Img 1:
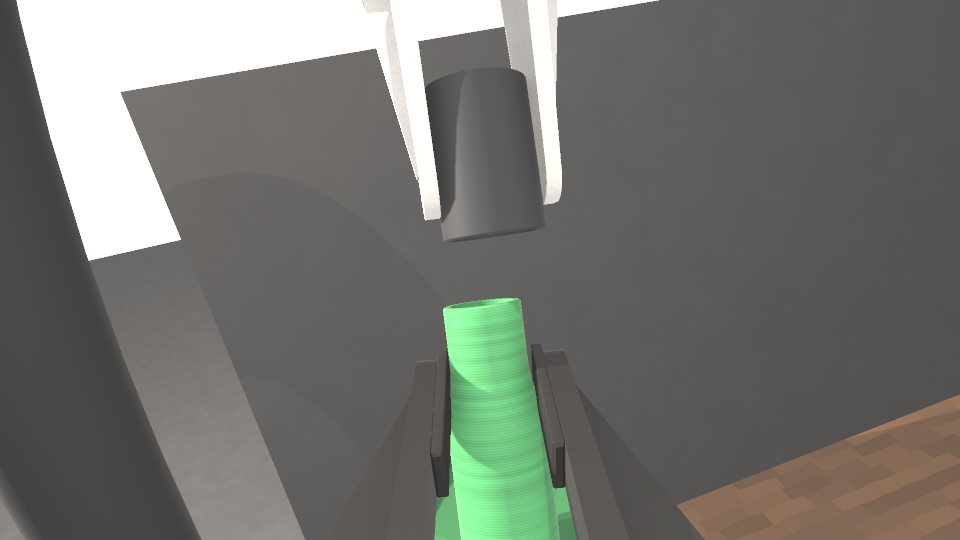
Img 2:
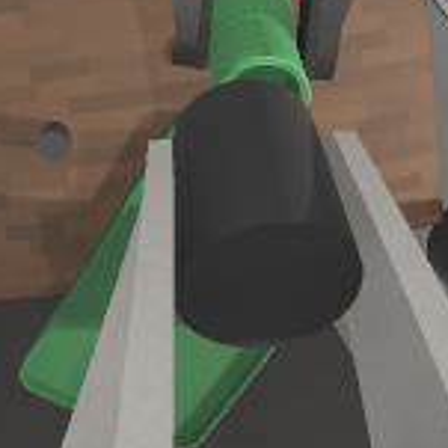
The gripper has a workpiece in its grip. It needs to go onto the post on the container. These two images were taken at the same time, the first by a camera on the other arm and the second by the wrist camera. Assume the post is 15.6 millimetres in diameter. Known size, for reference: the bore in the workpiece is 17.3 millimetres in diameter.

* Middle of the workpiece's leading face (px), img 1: (495, 235)
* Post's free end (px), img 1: (481, 303)
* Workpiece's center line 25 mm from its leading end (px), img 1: (477, 109)
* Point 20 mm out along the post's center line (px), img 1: (469, 203)
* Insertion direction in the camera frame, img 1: [0.12, 0.99, 0.02]
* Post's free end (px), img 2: (262, 99)
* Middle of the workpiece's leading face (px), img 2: (244, 139)
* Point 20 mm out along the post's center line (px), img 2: (278, 176)
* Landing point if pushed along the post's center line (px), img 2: (237, 92)
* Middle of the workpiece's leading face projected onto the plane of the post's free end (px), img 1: (503, 300)

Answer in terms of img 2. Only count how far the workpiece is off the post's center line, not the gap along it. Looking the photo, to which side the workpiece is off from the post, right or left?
Left

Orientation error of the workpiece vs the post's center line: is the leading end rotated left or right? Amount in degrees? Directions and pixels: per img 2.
Left, 1 degree

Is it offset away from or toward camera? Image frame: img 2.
Toward

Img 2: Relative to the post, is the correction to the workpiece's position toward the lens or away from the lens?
Away from the lens
